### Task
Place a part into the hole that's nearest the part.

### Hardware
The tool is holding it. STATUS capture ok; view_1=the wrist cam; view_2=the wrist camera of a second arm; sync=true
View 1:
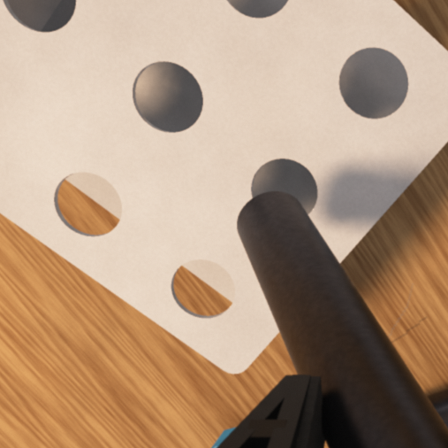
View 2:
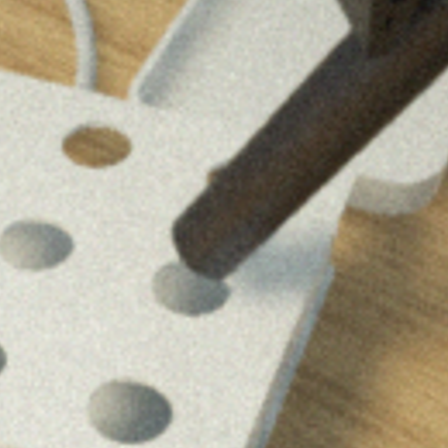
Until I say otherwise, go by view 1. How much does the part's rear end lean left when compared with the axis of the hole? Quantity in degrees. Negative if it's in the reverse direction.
-26
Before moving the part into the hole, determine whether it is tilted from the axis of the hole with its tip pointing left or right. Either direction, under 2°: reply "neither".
left
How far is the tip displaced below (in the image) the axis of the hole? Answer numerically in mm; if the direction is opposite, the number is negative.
+3.8
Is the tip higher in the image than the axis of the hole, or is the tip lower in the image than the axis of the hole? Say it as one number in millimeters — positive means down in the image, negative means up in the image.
+3.8
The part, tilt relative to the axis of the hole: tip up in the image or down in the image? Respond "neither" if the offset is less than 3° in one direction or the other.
up
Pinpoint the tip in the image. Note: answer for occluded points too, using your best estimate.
(269, 218)
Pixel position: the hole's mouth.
(284, 191)
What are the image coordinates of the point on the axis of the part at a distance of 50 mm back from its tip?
(337, 344)
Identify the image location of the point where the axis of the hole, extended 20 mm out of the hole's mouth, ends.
(266, 209)
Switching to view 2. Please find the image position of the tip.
(198, 251)
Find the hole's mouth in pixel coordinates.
(191, 286)
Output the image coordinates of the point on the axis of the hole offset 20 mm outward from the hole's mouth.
(198, 219)
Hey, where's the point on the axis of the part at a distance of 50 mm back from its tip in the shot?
(357, 91)
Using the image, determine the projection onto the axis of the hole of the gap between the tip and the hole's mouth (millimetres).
14.4 mm
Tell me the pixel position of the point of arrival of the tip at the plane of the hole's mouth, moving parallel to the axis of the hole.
(193, 299)
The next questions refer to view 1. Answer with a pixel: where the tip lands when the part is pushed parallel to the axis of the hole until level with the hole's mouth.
(282, 204)
